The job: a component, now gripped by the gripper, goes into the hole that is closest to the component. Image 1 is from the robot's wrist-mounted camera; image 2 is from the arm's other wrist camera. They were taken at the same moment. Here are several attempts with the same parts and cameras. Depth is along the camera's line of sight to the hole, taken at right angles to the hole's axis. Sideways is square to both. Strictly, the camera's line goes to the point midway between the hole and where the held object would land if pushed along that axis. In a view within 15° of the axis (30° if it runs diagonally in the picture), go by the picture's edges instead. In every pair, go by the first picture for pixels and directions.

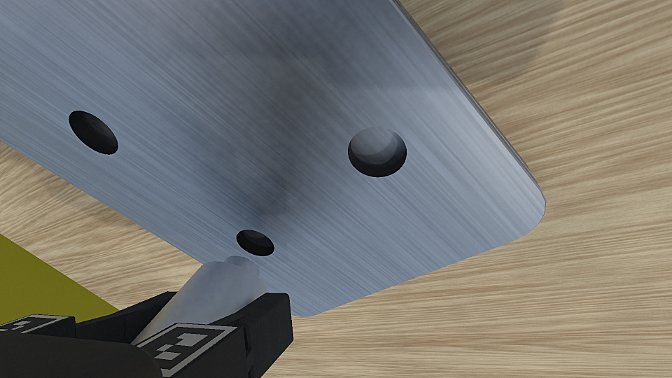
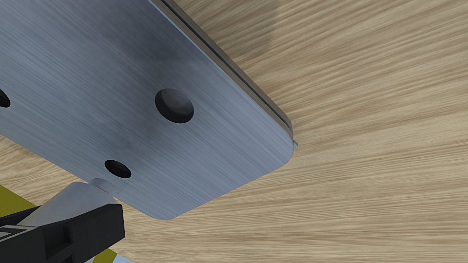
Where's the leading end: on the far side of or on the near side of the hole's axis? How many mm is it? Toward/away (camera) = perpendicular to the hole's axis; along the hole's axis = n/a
0.0 mm
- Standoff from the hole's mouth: 11.7 mm

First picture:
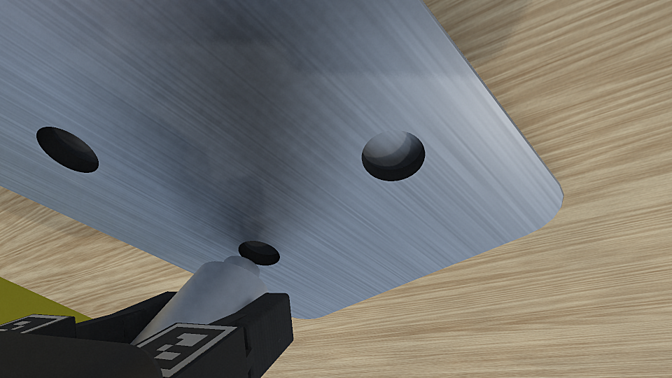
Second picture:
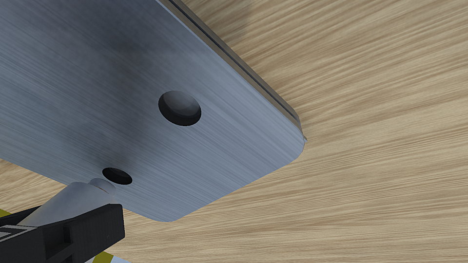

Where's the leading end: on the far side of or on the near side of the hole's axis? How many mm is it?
Far side, 3.2 mm
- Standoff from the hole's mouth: 5.5 mm

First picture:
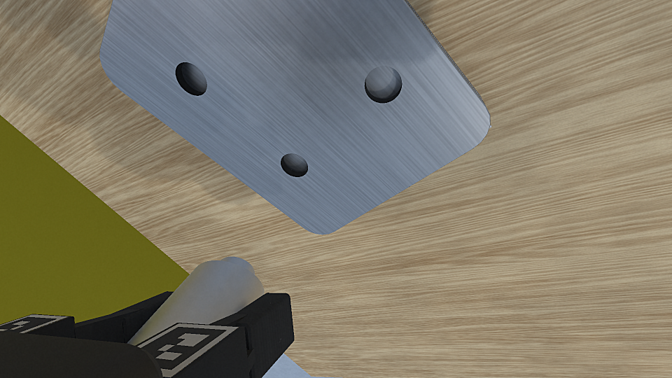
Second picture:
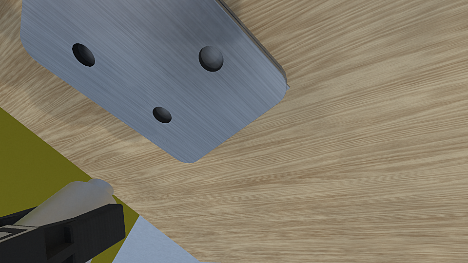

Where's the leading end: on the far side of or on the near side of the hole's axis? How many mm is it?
Far side, 0.6 mm
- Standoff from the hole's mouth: 70.6 mm
